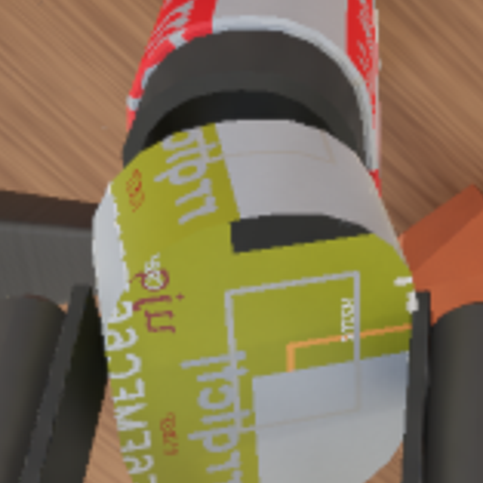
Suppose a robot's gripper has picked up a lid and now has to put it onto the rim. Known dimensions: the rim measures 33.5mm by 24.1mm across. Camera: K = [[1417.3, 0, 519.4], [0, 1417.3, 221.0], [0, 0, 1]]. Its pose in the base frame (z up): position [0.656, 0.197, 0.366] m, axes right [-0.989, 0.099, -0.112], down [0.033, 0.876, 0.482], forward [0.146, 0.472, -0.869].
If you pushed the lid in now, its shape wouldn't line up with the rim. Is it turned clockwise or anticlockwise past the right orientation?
It's turned clockwise past it.
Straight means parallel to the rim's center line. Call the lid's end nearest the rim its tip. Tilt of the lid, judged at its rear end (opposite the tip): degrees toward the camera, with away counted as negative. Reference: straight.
-7°
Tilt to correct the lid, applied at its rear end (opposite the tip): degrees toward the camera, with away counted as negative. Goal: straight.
7°
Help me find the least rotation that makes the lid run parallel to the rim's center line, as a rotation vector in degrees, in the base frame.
[11, 11, 2]
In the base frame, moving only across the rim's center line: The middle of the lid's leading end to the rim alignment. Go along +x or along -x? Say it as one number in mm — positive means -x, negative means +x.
0
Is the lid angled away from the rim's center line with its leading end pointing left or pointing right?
left
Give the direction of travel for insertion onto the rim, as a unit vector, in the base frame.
[0.21, 0.00, -0.98]
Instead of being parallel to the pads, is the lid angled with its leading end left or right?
left
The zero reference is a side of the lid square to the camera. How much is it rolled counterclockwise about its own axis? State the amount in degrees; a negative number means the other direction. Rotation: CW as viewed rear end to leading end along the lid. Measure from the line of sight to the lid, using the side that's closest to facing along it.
-8
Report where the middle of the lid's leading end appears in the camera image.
[242, 277]
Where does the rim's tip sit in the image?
[250, 222]
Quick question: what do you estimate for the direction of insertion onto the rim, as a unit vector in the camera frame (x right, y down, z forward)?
[-0.10, -0.46, 0.88]
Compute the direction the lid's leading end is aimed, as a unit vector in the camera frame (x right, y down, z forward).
[-0.31, -0.58, 0.75]
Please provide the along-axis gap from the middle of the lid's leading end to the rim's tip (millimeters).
11
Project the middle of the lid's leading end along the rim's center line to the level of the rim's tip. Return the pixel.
[250, 225]
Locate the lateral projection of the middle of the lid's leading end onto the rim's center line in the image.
[242, 274]
